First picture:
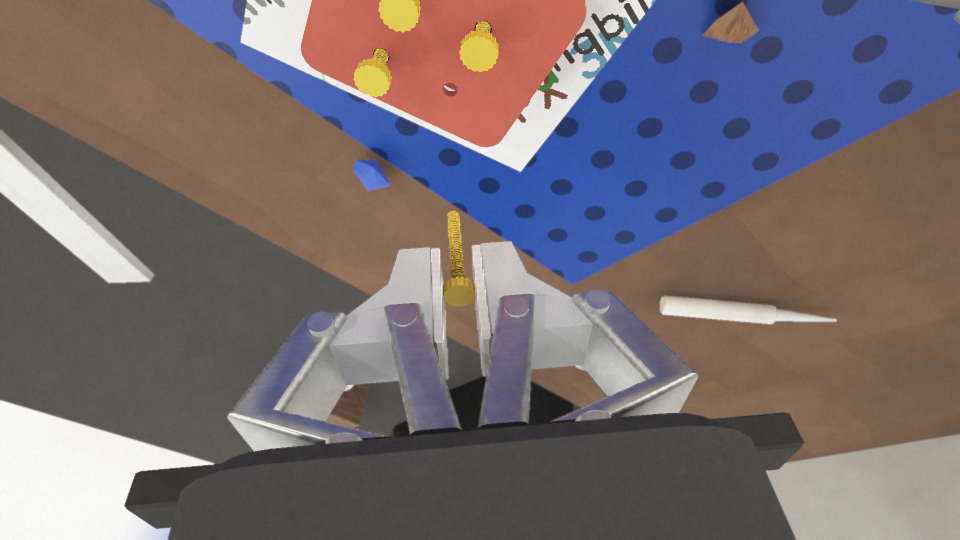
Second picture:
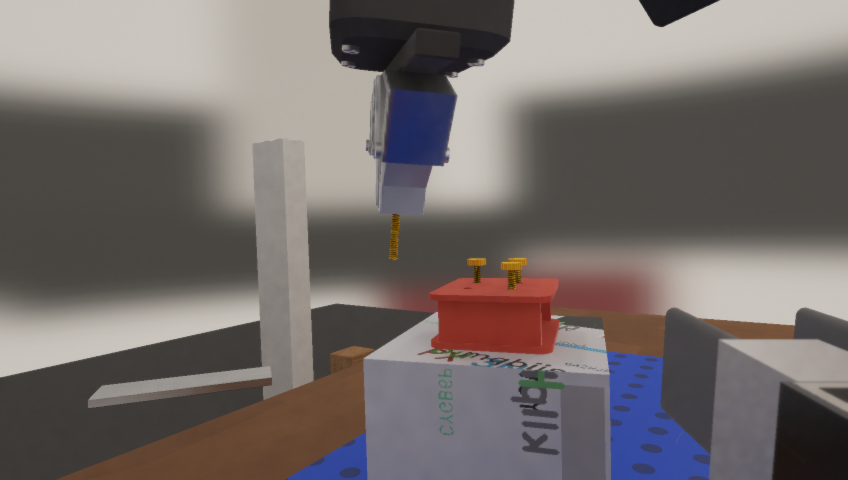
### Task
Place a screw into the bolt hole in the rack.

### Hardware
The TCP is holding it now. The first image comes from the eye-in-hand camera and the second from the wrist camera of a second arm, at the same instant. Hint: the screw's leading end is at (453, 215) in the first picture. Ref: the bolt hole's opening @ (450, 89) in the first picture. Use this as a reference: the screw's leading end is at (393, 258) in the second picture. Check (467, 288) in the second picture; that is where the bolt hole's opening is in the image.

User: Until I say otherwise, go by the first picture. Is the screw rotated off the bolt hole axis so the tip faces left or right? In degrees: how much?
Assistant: left, 9.3°

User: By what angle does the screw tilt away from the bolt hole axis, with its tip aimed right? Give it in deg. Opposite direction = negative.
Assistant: -9.3
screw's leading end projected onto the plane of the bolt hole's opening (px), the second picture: (394, 292)
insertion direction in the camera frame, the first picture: [0.09, -0.79, 0.61]

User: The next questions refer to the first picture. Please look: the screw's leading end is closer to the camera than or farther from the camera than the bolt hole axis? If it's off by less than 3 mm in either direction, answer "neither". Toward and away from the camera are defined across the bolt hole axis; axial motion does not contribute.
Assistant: farther

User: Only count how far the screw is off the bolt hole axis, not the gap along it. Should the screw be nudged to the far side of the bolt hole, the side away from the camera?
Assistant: No
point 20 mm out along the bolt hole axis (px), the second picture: (466, 233)
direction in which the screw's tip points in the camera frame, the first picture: [-0.09, -0.74, 0.67]

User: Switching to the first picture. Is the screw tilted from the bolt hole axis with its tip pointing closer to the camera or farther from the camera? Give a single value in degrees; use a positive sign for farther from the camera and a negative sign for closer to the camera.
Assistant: 6.5
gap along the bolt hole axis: 11.9 mm
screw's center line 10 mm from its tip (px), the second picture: (395, 230)
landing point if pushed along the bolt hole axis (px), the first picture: (459, 181)
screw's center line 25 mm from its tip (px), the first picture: (459, 294)

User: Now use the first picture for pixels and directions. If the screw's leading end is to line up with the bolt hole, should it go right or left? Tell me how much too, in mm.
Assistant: left, 6.1 mm

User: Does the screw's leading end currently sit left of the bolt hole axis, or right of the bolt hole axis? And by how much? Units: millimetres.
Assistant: right, 6.1 mm

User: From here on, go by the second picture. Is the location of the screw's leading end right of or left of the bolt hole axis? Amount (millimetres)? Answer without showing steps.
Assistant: left, 26.3 mm

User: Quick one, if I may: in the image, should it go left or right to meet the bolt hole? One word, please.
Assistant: right
